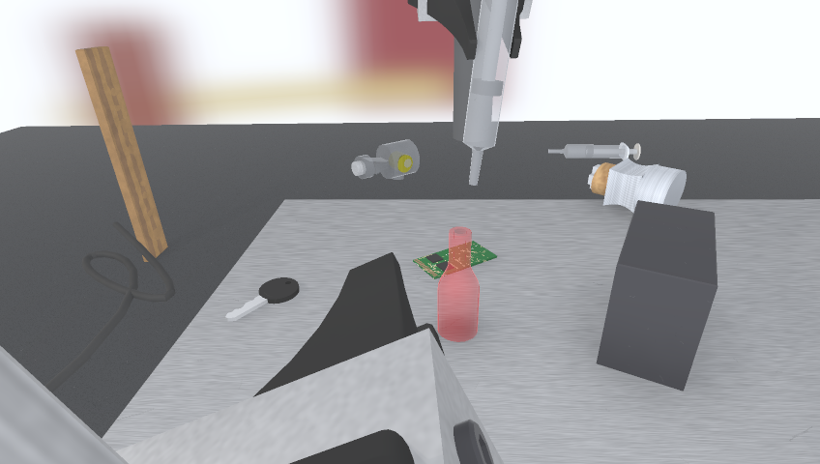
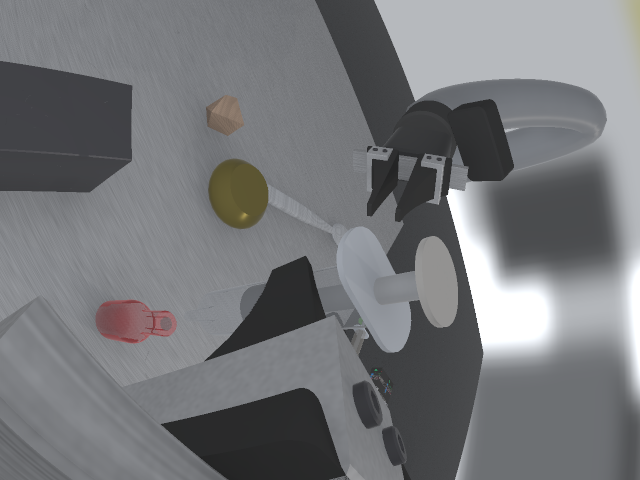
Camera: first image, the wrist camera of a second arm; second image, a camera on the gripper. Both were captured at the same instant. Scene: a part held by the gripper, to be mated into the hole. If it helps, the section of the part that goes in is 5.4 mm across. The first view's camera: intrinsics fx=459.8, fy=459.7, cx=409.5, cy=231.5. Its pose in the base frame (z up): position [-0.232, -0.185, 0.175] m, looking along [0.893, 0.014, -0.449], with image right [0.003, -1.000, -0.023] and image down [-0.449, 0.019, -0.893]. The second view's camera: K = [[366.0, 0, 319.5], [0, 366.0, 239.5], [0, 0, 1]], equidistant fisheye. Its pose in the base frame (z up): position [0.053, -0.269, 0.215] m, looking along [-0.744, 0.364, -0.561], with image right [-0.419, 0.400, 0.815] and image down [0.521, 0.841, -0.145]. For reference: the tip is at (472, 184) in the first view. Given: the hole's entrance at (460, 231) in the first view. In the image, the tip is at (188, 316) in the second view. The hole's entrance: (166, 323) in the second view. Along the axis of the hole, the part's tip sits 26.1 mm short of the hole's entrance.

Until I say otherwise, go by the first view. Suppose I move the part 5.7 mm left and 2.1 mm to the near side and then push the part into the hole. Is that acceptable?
Not yet. Swing the part's rear end 6° left and 3° to the near side, pivoting on its tip. Then make that move, and slide it straight in.
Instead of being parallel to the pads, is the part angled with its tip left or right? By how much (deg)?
6° left
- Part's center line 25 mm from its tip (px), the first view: (480, 135)
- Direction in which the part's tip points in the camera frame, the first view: [-0.08, 0.91, 0.41]
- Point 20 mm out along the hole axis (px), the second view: (190, 324)
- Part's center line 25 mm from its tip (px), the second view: (222, 312)
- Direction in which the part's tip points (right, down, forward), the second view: [-0.75, 0.21, 0.63]
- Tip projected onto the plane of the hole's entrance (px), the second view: (157, 315)
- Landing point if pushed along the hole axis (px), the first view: (471, 229)
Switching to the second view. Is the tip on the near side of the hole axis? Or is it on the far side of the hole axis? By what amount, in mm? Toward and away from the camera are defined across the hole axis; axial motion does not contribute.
5.0 mm to the near side
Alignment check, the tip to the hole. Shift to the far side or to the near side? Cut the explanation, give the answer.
Far side
